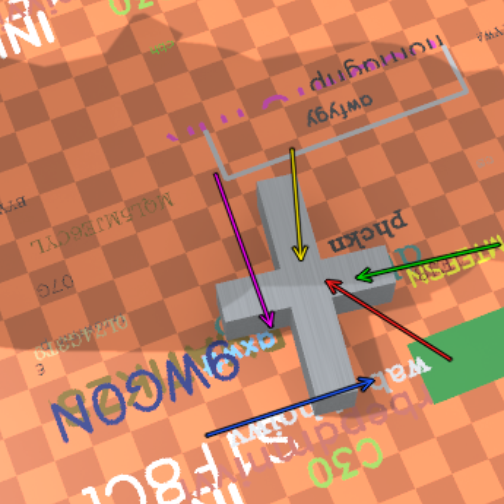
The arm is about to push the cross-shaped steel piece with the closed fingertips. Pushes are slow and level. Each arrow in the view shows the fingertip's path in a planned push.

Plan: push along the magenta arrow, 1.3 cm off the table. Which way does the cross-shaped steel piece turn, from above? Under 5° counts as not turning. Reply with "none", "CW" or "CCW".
CCW
